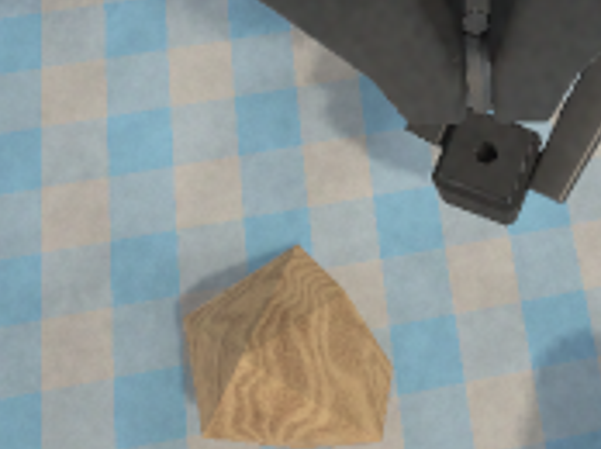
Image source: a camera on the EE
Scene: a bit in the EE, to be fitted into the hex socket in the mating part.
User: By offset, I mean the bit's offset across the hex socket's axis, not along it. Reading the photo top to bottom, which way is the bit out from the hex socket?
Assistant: Toward the top
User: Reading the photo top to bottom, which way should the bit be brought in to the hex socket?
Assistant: Toward the bottom
